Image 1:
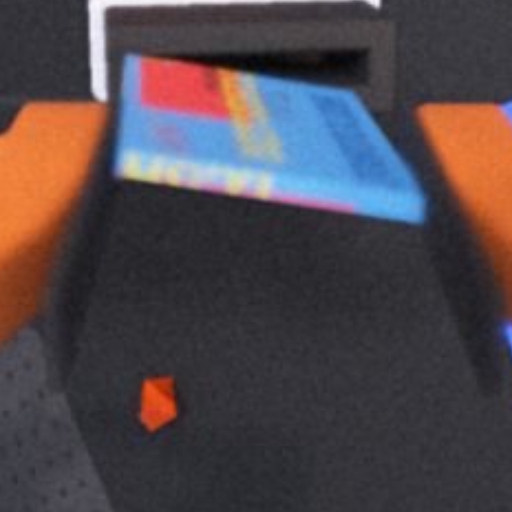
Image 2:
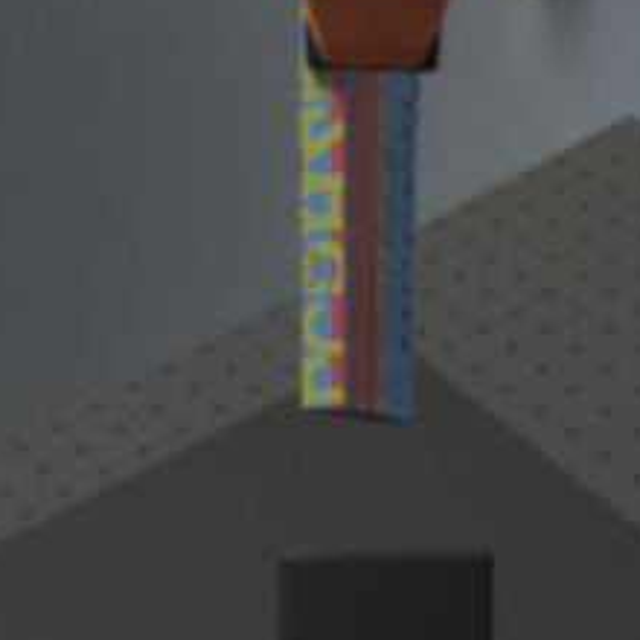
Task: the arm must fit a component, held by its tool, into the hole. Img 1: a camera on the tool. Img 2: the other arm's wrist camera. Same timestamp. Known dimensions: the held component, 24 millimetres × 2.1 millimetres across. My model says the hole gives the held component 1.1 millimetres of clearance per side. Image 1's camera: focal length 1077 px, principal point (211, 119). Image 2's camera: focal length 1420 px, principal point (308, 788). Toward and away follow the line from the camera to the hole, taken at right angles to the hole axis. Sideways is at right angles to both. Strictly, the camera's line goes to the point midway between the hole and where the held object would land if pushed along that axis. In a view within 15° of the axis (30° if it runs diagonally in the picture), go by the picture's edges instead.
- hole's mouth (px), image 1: (254, 72)
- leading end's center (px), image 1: (238, 82)
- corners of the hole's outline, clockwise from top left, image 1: (136, 57), (369, 50), (368, 86), (137, 95)
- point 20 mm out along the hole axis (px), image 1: (286, 124)
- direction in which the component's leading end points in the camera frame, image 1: [-0.06, -0.28, 0.96]
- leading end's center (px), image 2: (365, 418)
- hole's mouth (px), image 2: (378, 547)
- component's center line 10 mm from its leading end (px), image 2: (365, 238)
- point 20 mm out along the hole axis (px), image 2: (380, 207)
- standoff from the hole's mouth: 8 mm
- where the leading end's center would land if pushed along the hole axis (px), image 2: (364, 548)
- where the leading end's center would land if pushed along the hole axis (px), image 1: (229, 65)

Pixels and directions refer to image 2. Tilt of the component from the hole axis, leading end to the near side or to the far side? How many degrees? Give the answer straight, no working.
3° to the far side

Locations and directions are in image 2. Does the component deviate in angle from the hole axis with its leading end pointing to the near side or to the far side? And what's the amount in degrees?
3° to the far side

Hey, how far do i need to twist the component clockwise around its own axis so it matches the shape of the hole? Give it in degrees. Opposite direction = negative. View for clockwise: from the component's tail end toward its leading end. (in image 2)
-11

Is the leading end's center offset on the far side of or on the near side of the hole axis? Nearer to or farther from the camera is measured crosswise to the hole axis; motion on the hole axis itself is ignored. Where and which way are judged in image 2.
near side

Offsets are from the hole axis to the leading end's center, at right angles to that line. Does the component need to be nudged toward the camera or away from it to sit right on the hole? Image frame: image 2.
Away from it

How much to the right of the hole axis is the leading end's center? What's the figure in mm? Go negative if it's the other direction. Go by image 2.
-1

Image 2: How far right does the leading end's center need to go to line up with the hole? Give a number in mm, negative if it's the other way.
1

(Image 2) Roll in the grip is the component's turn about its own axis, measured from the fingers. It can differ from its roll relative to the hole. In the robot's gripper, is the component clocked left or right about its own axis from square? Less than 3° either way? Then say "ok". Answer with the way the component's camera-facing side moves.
left
